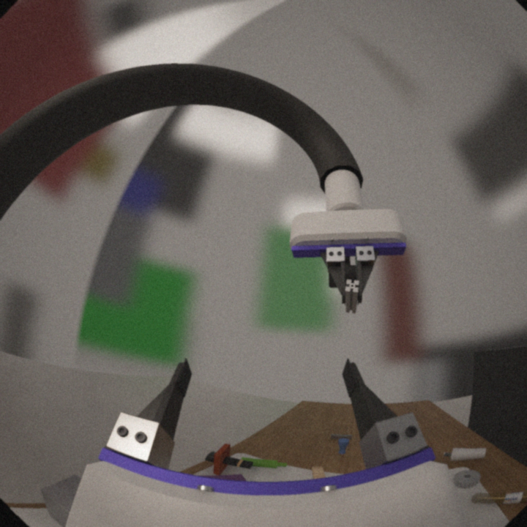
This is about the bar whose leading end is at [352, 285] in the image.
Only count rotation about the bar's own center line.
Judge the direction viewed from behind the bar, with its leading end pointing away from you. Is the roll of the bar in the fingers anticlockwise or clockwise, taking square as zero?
anticlockwise
